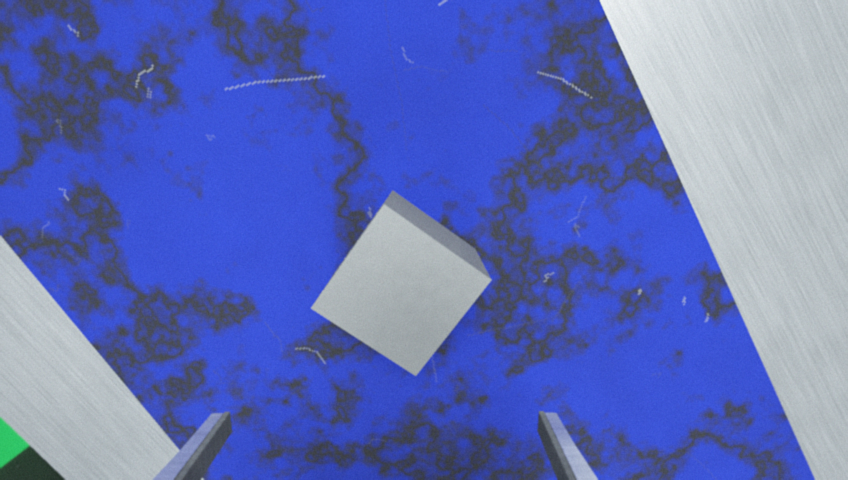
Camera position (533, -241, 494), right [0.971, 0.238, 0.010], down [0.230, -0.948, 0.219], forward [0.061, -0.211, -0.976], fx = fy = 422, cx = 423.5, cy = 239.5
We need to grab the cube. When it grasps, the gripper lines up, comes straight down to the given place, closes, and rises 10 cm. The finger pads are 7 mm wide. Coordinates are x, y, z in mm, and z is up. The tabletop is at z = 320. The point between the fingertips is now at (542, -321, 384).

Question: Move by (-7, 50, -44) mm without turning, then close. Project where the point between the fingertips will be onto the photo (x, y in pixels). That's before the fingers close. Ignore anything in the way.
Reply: (406, 224)

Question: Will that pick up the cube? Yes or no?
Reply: No
